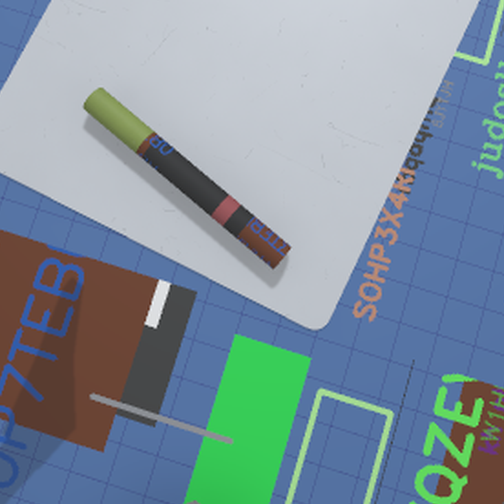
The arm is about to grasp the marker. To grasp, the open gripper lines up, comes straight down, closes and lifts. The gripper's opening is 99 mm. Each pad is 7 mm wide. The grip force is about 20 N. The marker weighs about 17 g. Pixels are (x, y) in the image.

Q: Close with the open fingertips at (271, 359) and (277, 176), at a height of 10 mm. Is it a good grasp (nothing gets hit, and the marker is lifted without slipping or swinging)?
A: No.
